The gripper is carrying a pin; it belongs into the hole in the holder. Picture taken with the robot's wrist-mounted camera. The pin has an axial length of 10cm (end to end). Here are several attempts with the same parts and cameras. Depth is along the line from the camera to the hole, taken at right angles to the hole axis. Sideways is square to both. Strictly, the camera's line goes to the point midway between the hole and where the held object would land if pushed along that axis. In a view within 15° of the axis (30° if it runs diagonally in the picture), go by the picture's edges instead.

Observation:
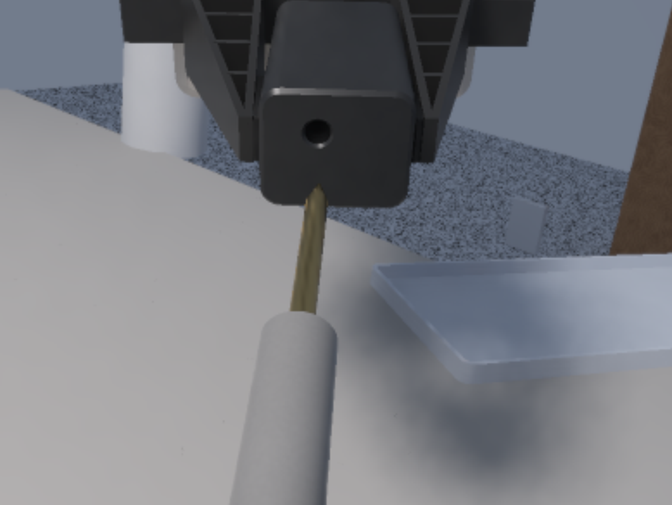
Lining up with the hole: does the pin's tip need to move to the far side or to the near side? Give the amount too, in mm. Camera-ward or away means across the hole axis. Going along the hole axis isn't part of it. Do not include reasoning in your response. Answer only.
far side, 2.1 mm
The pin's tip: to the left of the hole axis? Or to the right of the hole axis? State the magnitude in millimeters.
right, 0.7 mm
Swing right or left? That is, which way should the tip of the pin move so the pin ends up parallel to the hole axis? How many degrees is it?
left, 2.7°
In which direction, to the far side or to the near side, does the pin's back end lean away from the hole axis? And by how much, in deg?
far side, 2.4°
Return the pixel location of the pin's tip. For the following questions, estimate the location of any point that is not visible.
[319, 184]
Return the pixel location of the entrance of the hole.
[317, 133]
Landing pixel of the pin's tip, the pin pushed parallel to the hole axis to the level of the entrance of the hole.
[321, 124]

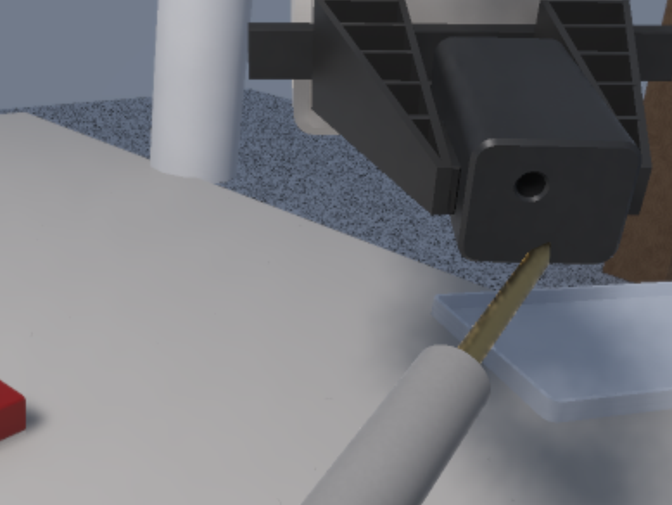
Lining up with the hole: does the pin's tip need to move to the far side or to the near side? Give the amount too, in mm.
0.0 mm
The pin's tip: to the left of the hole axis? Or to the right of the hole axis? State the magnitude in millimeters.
left, 1.2 mm
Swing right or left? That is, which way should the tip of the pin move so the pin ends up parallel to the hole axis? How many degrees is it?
left, 27.4°
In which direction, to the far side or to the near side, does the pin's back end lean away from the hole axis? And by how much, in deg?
near side, 16.9°
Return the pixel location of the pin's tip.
[549, 243]
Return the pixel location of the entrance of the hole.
[531, 186]
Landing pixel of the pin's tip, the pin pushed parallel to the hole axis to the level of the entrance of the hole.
[525, 189]

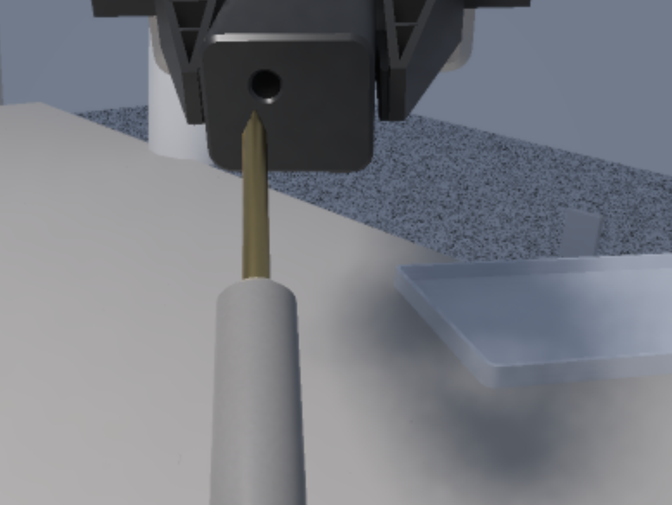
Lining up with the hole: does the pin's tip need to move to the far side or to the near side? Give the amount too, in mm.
far side, 1.3 mm
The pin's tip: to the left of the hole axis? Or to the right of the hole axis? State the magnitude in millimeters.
left, 0.5 mm
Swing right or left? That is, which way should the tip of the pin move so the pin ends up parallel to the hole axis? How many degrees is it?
right, 11.6°
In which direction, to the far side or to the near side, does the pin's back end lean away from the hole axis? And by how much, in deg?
far side, 12.7°
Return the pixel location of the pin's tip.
[254, 111]
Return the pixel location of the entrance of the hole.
[265, 86]
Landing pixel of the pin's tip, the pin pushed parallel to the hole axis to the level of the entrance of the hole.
[265, 79]

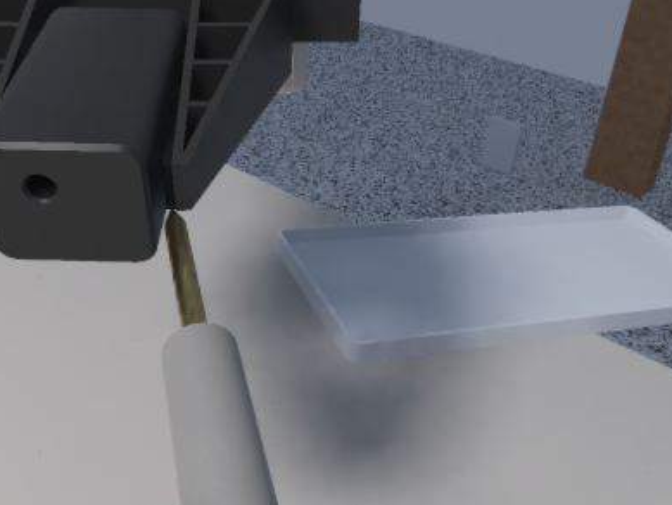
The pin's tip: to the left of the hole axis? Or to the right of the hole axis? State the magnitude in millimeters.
right, 22.8 mm
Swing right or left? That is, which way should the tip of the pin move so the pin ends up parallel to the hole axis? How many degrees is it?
right, 10.4°
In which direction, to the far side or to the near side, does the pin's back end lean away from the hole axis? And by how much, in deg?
near side, 12.0°
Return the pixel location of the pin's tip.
[172, 209]
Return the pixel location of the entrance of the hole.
[40, 189]
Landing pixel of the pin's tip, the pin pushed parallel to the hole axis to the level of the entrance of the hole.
[174, 200]

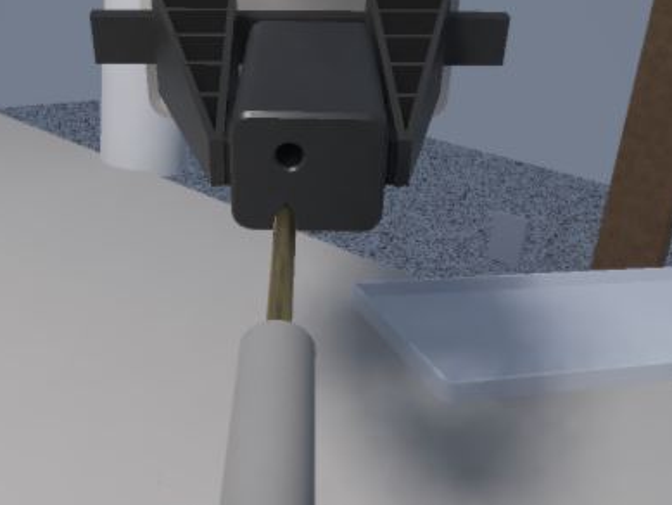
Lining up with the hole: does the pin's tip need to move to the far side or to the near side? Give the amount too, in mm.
0.0 mm
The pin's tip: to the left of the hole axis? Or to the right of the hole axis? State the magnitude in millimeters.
0.0 mm
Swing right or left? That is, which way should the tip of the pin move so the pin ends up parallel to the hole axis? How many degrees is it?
0.0°
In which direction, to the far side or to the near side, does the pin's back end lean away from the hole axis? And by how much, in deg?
0.0°
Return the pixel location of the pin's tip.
[286, 204]
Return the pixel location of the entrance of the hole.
[289, 157]
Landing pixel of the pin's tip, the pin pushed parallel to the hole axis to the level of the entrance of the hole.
[289, 157]

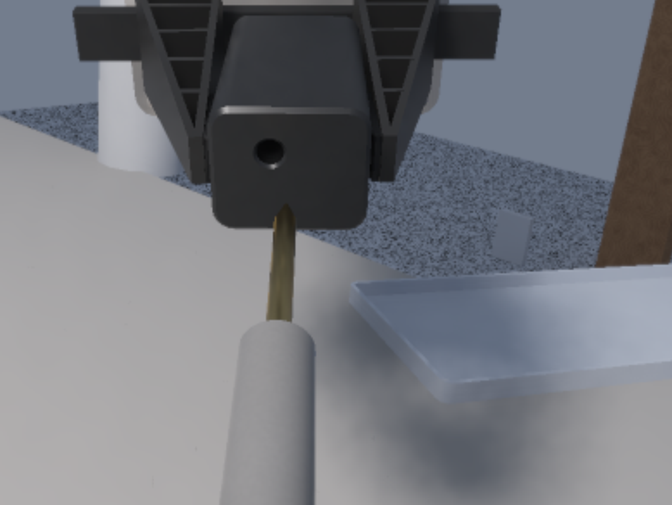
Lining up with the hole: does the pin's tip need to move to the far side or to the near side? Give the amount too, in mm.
near side, 2.2 mm
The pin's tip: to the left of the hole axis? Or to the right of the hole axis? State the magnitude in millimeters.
right, 3.8 mm
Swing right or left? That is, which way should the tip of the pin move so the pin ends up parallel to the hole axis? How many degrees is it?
0.0°
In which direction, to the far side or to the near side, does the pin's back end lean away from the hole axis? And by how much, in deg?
0.0°
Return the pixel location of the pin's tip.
[286, 204]
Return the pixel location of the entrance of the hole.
[270, 153]
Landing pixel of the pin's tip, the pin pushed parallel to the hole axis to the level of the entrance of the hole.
[288, 165]

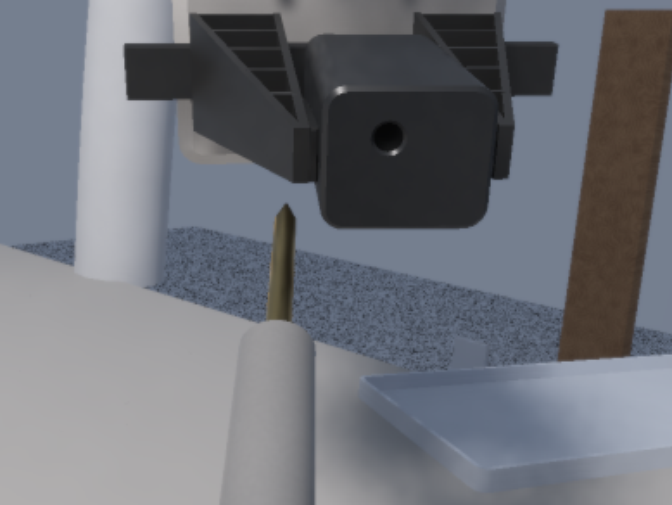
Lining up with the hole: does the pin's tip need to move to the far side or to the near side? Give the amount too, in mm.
near side, 5.4 mm
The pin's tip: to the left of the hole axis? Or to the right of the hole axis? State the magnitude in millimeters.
left, 20.9 mm
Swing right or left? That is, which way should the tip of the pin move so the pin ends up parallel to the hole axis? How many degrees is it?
left, 6.6°
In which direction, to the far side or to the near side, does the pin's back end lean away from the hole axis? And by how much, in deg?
far side, 8.2°
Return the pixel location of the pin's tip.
[286, 204]
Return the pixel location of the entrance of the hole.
[389, 138]
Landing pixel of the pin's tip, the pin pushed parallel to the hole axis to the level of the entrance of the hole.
[285, 198]

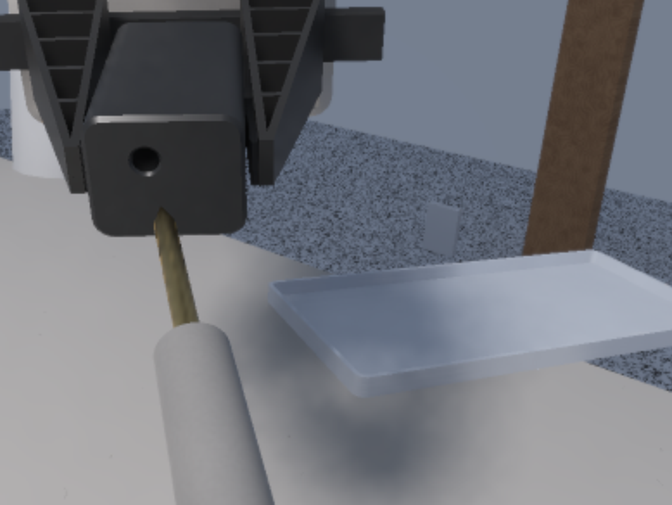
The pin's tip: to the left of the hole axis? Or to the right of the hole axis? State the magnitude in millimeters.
right, 4.3 mm
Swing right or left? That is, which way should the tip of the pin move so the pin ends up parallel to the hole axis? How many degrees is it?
right, 10.1°
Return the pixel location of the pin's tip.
[161, 208]
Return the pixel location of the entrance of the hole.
[145, 161]
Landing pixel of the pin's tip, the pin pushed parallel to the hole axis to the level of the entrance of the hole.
[167, 162]
